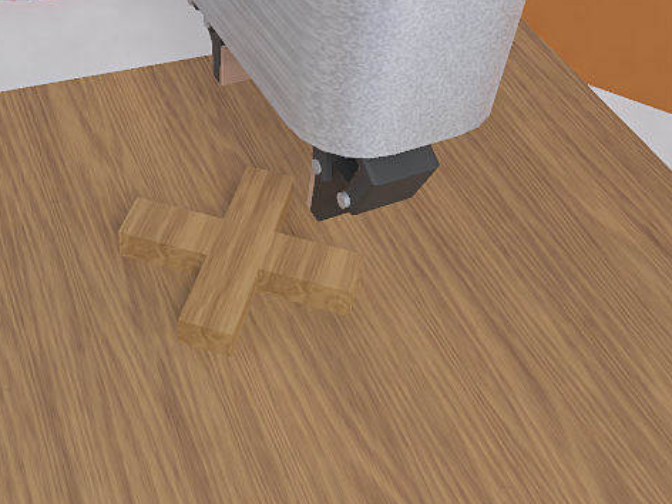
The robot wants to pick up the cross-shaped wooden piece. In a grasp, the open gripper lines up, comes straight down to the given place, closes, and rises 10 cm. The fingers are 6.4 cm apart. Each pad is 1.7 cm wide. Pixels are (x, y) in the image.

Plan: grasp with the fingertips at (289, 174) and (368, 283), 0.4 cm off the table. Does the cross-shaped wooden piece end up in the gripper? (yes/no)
no
